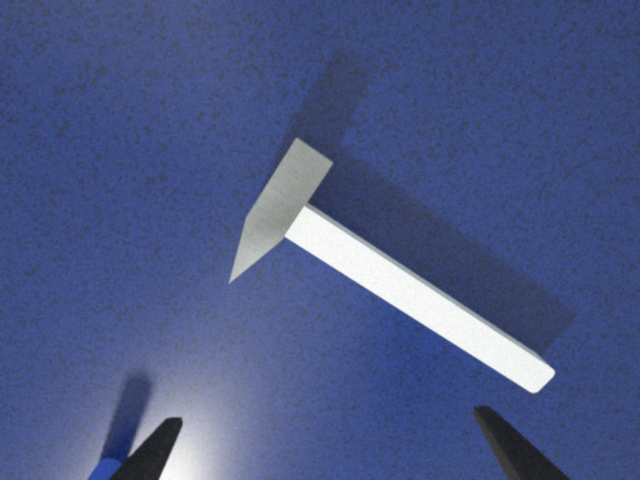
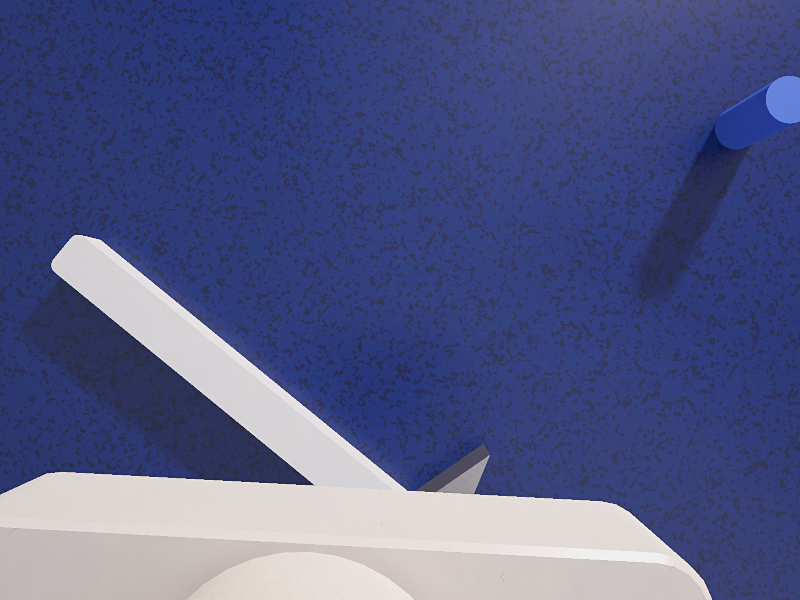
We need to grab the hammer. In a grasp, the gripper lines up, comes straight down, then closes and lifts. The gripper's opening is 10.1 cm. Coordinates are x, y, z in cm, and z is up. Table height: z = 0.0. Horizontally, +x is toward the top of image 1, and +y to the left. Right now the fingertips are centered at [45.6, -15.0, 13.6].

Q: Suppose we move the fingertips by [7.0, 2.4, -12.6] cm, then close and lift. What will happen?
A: It swings in the fingers, since they grip too far from its center of mass.

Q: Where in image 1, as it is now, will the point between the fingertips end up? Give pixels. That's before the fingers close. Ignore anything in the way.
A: [285, 175]
